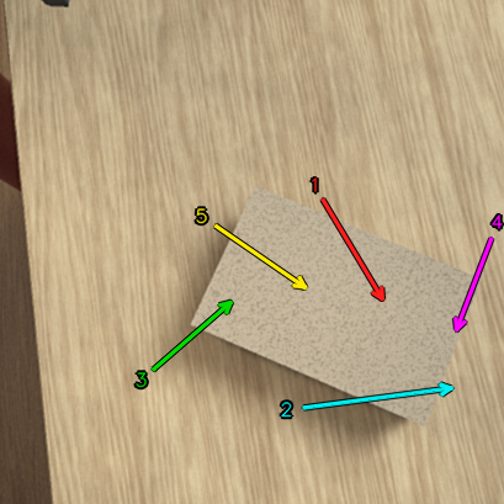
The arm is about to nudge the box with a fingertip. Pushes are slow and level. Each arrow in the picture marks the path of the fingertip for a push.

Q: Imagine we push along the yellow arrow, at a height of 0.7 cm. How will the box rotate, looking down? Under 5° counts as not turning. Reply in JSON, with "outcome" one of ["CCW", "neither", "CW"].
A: {"outcome": "neither"}
